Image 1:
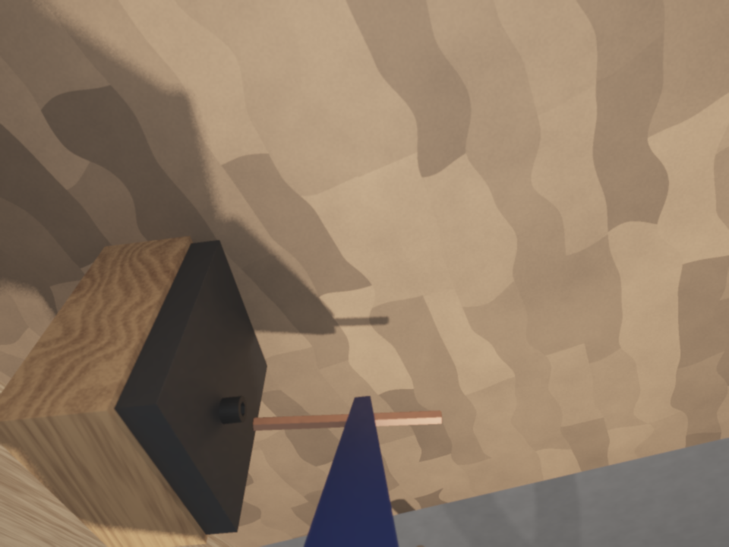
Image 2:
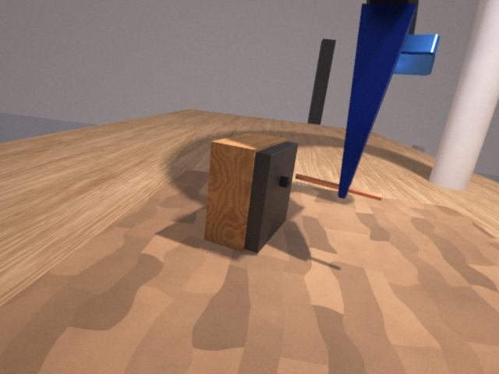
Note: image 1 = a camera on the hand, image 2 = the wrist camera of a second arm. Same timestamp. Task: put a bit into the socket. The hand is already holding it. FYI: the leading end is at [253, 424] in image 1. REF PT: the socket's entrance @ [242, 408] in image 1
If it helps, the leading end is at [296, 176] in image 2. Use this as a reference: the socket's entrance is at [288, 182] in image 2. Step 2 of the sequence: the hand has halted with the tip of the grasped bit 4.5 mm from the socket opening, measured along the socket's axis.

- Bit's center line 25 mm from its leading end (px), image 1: [336, 420]
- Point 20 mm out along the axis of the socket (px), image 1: [305, 402]
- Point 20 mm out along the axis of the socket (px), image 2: [316, 189]
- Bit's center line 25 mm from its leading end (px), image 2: [331, 185]
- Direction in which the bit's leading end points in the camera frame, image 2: [-0.86, -0.25, 0.44]
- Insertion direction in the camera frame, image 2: [-0.91, -0.22, 0.35]
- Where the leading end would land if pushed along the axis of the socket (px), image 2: [290, 174]
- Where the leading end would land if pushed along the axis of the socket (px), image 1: [239, 425]
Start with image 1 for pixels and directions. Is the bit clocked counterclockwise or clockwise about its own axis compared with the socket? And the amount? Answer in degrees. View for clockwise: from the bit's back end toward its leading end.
Unclear from this view: probably between 46 degrees clockwise and 14 degrees clockwise. A closer look or another angle would help.
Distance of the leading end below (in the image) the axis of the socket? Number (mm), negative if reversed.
4.8
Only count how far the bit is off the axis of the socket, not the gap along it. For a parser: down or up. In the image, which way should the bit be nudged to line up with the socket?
up
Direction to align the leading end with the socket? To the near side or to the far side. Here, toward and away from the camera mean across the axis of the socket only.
Far side
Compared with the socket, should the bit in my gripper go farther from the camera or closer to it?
It should go farther from the camera.
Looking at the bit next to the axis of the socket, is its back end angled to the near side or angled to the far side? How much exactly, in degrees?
5 degrees to the far side
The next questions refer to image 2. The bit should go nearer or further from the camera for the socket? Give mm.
Further, 1.7 mm.
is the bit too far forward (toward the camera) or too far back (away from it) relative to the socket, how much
too far forward, 1.7 mm
